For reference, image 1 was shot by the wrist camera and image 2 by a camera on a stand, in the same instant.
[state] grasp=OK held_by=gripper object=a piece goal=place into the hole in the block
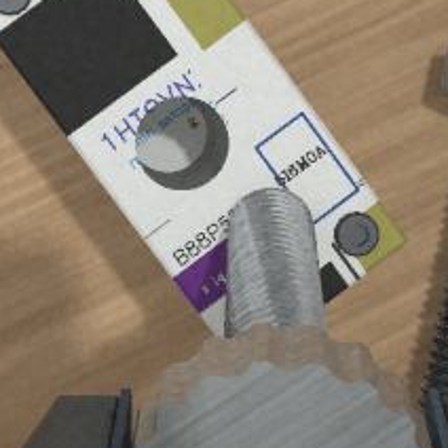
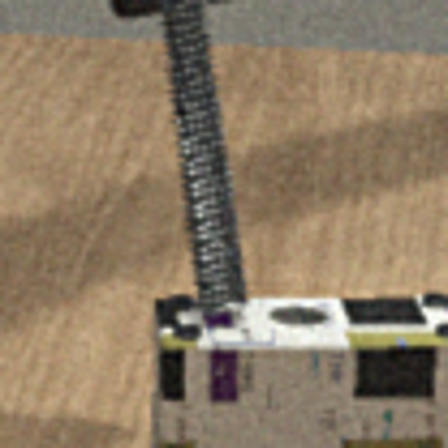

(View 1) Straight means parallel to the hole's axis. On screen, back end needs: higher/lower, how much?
Higher, 14°
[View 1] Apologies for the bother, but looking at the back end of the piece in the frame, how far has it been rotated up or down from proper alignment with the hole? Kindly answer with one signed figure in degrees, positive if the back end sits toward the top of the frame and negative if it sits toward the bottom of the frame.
-14°
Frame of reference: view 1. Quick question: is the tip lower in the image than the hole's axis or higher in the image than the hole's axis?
Lower
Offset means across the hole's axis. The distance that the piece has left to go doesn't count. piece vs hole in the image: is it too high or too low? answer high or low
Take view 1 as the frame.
low
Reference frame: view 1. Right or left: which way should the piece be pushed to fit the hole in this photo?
It should be pushed to the left.
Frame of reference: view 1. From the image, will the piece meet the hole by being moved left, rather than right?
Yes
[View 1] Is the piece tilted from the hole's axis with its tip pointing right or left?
Right
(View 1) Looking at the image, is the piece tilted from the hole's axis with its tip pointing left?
No
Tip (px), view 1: (271, 226)
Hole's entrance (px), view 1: (182, 143)
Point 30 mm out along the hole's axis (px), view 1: (195, 152)
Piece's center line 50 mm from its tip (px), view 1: (277, 384)
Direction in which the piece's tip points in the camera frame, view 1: [0.00, -0.26, 0.97]
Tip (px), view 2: (224, 308)
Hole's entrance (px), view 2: (298, 316)
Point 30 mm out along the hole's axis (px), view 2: (304, 180)
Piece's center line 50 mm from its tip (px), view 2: (190, 70)
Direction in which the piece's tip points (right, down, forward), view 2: [0.14, 0.96, 0.24]
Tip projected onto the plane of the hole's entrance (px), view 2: (223, 321)
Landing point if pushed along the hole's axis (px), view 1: (269, 224)
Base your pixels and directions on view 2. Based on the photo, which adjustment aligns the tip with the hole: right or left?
Right
